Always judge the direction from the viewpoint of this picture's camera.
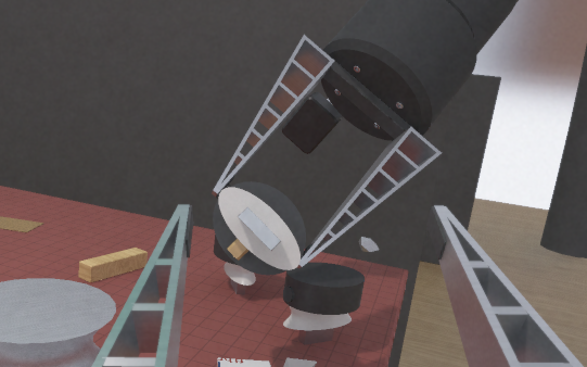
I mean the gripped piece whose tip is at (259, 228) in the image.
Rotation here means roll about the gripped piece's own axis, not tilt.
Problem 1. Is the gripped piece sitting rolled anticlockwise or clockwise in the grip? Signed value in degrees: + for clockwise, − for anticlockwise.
4.5

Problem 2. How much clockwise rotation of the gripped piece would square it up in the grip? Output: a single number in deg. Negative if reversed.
-4.5
